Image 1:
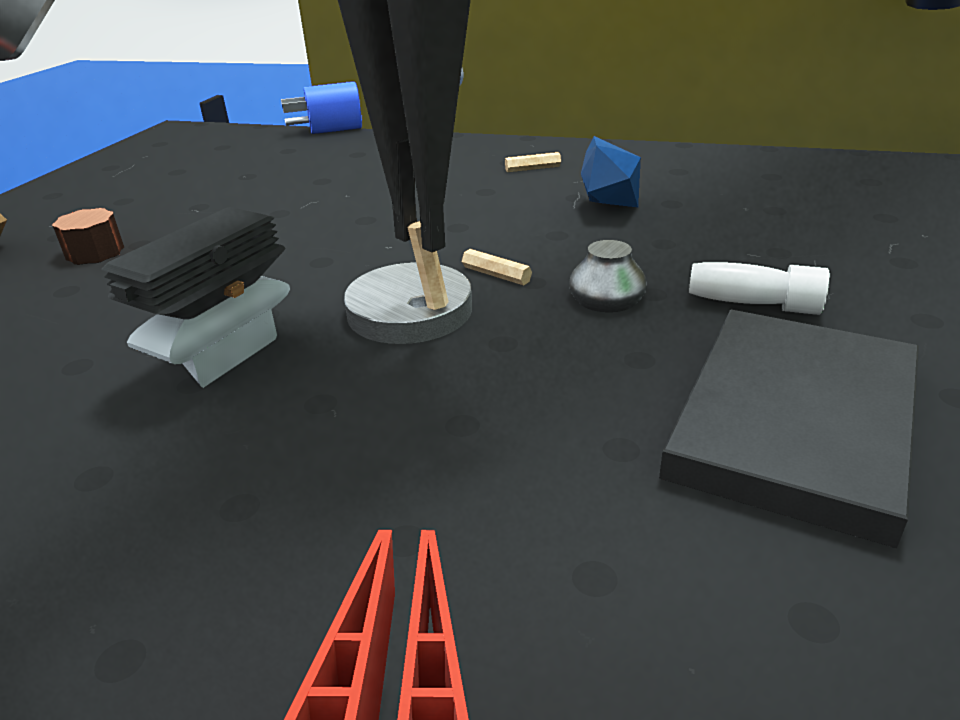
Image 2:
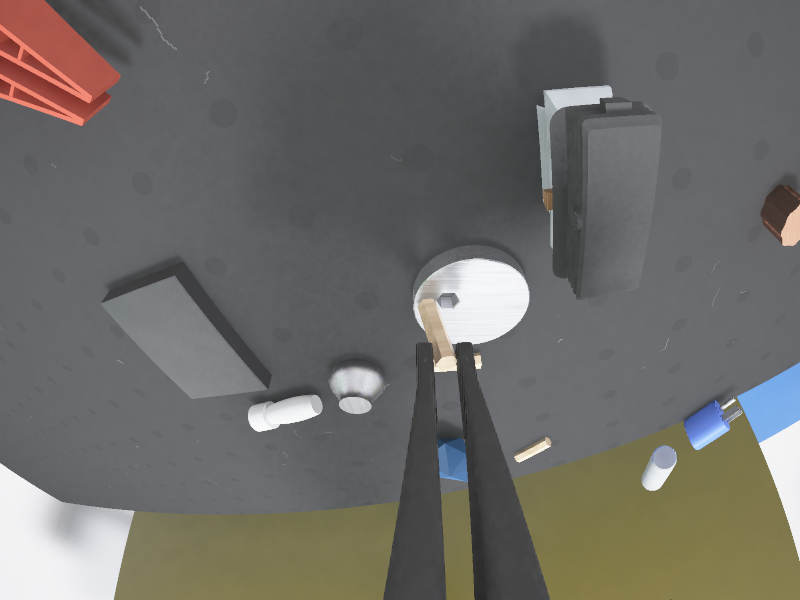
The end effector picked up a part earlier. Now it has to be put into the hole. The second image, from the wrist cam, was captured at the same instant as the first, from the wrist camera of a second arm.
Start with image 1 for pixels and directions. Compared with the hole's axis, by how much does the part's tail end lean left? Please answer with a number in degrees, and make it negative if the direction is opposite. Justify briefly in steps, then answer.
Tip at (438, 304)
30 mm back along its center line: (420, 231)
If it were straight, that would be at (432, 232)
The difference has a component of 11.4 px left
At about 2.73 px/mm, that's 11.4 / 2.73 = 4.2 mm
Its tail end leans asin(4.2 / 30) = 8° that way, so its tip points right
=> 8

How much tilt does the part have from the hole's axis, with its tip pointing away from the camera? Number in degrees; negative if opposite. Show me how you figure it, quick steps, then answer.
If it were straight, the part would be seen about 61° from end-on
It's seen about 68° from end-on
Its tail end leans 68 - 61 = 7° away from the camera, so its tip points towards the camera
=> -7

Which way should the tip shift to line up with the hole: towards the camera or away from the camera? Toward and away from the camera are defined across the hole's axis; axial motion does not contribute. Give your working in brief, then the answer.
Image 1: tip at (438, 304), hole at (420, 301)
Image 2: tip at (427, 305), hole at (447, 301)
Let g be the gap along the axis, d the offset away from image 1's camera, and s the offset to the right in image 1
s ≈ 6.8 mm
In image 1 it looks -2.0 mm out along the axis: 0.88 g + 0.47 d - 0.01 s = -2.0
In image 2 it looks -9.0 mm across the axis (right is positive): 0.64 d - 0.77 s = -9.0
Solving: g = 0.9 mm, d = -5.9 mm
=> away
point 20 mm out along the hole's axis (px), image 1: (415, 254)
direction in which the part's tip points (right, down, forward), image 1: [0.19, 0.87, 0.46]
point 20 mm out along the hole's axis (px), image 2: (452, 336)
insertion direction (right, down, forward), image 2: [0.00, -0.68, 0.73]
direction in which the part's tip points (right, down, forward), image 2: [-0.18, -0.64, 0.75]
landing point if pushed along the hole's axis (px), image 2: (427, 303)
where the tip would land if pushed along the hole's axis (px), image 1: (438, 306)
